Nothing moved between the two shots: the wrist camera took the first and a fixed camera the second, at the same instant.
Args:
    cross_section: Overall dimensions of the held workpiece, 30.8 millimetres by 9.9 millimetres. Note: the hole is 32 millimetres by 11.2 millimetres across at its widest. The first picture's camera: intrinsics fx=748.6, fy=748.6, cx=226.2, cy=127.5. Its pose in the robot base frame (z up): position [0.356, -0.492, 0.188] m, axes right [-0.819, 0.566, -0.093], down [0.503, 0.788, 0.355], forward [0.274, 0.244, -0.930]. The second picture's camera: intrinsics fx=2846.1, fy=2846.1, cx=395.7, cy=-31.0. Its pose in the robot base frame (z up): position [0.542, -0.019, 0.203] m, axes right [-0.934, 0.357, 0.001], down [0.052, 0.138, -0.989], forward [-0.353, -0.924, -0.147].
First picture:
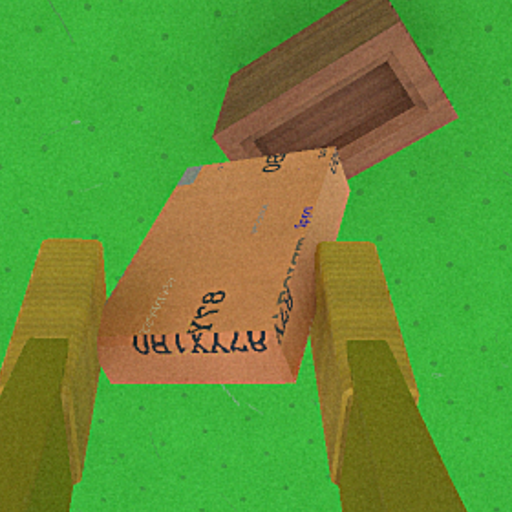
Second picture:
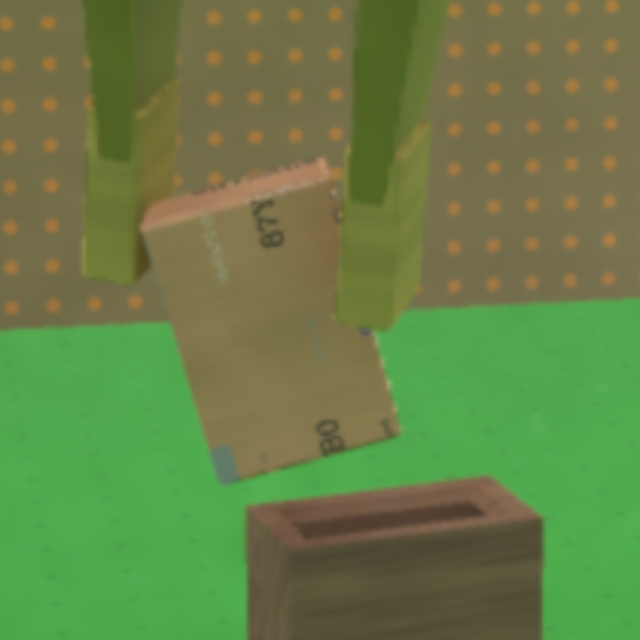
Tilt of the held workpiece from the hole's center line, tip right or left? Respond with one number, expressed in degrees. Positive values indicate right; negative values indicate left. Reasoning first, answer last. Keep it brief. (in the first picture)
Tip at [267, 175]
30 mm back along its center line: [220, 281]
If it were straight, that would be at [259, 255]
The difference has a component of 40.6 px left
At about 6.28 px/mm, that's 40.6 / 6.28 = 6.5 mm
Its back end leans asin(6.5 / 30) = 13° that way, so its tip points right
=> 13
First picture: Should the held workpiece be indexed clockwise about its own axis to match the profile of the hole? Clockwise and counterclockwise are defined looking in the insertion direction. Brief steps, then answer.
Across its tip, its midline runs from [202, 184] to [338, 166]
Matched to the hole, that would run from [211, 200] to [329, 148]
So it's rolled about 16° clockwise
=> no
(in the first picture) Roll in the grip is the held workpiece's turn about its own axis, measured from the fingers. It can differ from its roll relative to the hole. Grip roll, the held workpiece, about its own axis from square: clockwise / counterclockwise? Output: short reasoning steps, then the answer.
Across its tip, its midline runs from [202, 184] to [338, 166]
Square in the fingers, that would run from [197, 161] to [341, 190]
So it's rolled about 22° counterclockwise
=> counterclockwise
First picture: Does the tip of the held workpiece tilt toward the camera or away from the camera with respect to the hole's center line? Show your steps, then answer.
Tip at [267, 175]
30 mm back along its center line: [220, 281]
If it were straight, that would be at [259, 255]
The difference has a component of 31.1 px away from the camera
At about 5.47 px/mm, that's 31.1 / 5.47 = 5.7 mm
Its back end leans asin(5.7 / 30) = 11° that way, so its tip points toward the camera
=> toward
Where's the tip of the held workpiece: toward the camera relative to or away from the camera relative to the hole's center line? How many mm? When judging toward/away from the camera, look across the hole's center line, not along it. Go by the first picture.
away, 5.8 mm
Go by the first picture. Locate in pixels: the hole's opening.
[333, 127]
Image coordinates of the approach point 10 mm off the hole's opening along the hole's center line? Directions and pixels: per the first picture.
[335, 145]
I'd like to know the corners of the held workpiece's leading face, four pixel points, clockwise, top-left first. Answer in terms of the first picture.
[195, 168], [332, 148], [344, 183], [209, 200]
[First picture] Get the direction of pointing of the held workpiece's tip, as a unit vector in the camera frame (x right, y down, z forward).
[0.30, -0.52, 0.80]
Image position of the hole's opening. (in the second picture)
[393, 511]
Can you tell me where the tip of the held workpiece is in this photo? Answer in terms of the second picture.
[309, 451]
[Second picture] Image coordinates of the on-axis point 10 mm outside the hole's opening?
[393, 453]
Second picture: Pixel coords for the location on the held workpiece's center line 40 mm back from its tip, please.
[245, 231]
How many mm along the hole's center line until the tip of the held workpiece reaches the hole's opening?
11.3 mm
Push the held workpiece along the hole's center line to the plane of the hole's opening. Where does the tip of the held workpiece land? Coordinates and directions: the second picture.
[310, 517]
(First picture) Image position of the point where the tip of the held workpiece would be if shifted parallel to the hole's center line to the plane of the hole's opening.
[269, 153]
